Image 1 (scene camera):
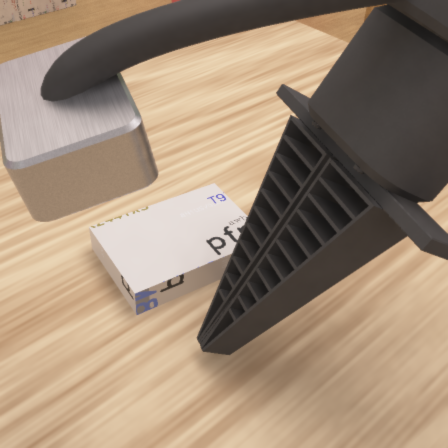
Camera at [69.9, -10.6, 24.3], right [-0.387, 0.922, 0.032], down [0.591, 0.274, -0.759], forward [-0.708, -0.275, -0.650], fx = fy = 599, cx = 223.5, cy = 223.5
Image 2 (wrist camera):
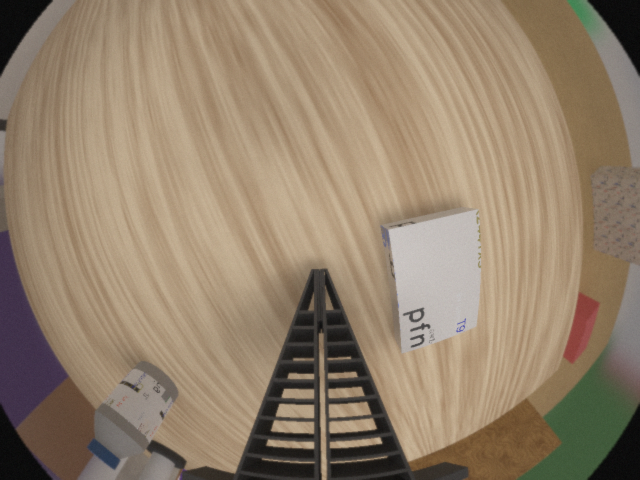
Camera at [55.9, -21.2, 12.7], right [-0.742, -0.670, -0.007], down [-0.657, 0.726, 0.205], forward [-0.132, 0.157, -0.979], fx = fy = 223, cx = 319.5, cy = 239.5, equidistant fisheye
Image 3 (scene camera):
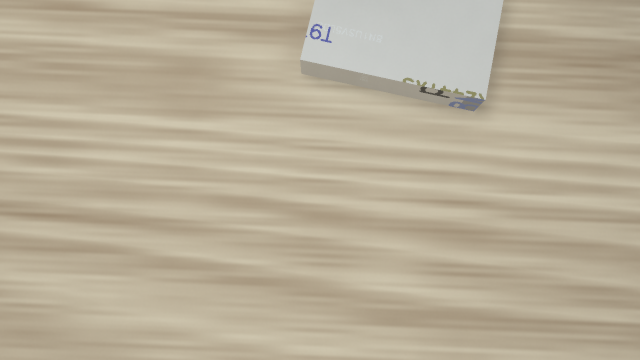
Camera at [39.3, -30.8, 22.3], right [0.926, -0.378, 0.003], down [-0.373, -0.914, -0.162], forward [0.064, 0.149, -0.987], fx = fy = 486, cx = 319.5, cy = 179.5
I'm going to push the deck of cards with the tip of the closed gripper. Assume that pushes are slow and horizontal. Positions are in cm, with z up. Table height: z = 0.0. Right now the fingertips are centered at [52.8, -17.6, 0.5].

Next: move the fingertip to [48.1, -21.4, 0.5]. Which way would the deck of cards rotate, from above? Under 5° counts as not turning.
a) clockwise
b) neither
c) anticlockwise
b

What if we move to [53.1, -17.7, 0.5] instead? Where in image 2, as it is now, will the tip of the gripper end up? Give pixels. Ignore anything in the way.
[315, 273]

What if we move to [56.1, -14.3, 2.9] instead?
[228, 297]
